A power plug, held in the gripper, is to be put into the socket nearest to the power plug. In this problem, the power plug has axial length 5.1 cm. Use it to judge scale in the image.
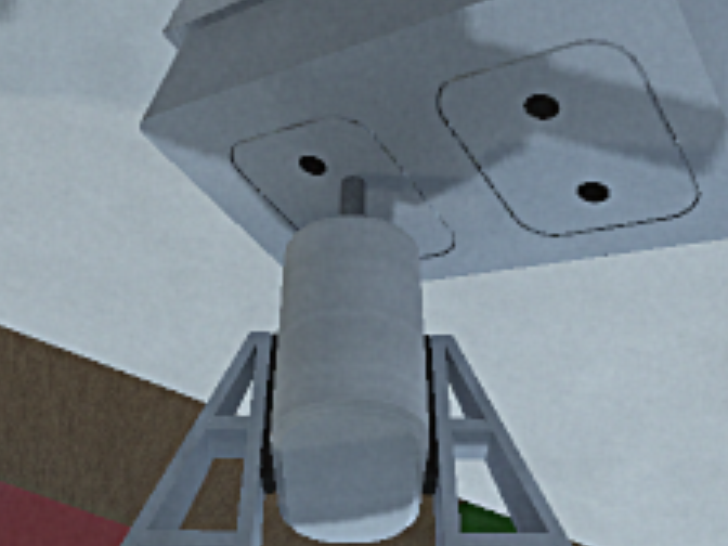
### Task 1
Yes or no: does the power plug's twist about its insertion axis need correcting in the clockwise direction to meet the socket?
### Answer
No

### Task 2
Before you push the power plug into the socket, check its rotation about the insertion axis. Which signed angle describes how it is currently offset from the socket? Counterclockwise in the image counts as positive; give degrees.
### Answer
-34.2°

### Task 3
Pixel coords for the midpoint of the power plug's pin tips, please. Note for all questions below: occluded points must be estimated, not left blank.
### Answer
(352,223)

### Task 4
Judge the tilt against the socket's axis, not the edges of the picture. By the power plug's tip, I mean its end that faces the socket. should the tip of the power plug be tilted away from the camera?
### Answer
no

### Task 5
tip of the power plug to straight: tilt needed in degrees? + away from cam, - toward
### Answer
-11.6°

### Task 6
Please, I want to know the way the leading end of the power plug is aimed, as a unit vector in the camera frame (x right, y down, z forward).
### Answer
[0.00, -0.78, 0.63]

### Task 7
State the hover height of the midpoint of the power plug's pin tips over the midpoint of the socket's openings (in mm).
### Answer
2.0

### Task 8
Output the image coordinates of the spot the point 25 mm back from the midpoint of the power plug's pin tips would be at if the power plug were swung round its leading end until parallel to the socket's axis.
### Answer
(311,344)

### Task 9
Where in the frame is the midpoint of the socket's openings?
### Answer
(344,200)

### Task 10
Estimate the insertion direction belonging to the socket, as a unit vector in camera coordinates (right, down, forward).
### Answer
[0.26, -0.83, 0.49]

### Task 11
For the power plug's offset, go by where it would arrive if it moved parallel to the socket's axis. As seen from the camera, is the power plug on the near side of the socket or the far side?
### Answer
far

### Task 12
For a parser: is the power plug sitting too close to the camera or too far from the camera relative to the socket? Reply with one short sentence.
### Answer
It is too far from the camera.

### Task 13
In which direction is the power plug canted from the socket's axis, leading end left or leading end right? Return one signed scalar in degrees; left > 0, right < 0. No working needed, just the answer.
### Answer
12.6

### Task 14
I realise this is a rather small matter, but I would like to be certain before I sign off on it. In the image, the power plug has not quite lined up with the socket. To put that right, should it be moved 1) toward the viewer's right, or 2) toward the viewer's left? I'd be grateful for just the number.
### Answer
2

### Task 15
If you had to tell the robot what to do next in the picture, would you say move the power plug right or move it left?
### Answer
I'd say move it left.

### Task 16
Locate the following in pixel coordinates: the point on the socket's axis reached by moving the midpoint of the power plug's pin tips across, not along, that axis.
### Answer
(341,209)

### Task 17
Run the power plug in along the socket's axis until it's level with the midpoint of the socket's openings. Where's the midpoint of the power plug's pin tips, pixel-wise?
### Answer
(355,214)
